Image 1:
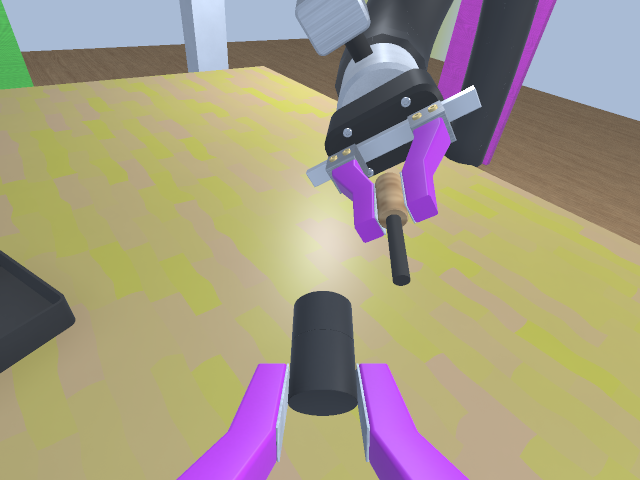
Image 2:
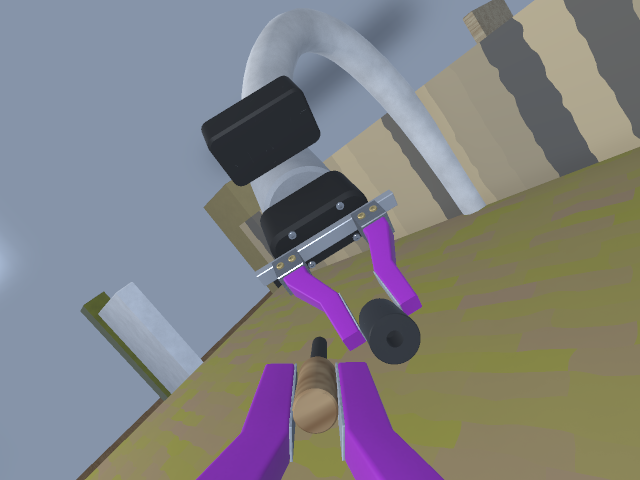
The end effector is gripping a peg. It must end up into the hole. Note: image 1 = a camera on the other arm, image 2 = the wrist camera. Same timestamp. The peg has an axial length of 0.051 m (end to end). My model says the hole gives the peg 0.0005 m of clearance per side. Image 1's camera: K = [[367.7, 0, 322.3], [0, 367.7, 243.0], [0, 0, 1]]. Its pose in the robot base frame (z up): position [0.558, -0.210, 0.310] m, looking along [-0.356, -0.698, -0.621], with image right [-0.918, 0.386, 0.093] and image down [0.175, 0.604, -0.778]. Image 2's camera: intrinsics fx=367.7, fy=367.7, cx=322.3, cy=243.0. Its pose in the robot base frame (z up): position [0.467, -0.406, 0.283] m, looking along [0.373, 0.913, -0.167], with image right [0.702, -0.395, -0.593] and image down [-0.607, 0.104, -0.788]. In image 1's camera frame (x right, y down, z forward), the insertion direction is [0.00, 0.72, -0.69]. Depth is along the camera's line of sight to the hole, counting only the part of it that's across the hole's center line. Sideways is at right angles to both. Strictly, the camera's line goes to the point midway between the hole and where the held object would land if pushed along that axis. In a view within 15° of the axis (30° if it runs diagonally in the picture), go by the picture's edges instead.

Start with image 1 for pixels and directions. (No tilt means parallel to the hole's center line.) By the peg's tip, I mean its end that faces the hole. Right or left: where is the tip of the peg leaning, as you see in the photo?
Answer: left
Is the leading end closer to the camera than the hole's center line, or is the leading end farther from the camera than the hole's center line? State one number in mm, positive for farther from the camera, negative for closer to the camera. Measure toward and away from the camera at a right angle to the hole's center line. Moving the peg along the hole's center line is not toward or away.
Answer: -10.6
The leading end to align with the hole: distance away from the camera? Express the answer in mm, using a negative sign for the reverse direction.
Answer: 10.6
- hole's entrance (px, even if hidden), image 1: [322, 307]
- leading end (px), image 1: [401, 280]
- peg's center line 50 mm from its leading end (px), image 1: [388, 184]
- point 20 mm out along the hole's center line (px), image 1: [322, 263]
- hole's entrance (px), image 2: [395, 339]
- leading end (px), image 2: [319, 344]
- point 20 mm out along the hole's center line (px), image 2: [408, 356]
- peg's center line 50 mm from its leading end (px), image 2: [315, 409]
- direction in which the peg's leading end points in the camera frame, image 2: [0.01, -0.04, 1.00]
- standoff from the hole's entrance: 0.9 mm
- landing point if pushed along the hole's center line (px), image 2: [319, 343]
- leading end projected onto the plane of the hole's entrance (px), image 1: [402, 282]
